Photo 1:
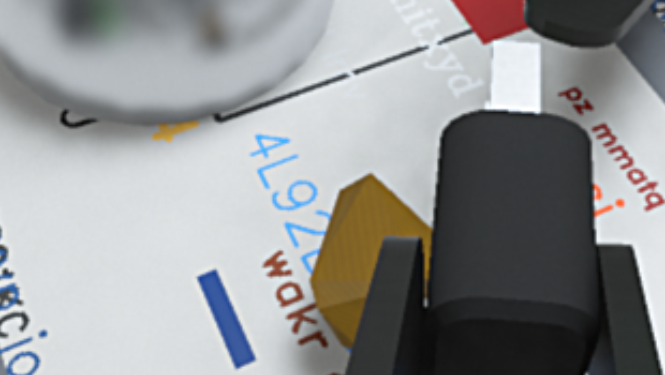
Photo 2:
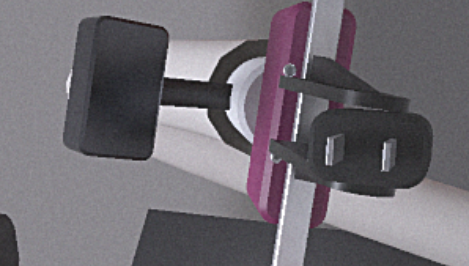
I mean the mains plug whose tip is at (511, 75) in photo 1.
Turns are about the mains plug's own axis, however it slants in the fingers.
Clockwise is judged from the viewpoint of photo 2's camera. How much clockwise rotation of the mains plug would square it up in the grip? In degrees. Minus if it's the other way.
5
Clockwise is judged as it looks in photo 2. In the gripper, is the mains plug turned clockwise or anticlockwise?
anticlockwise
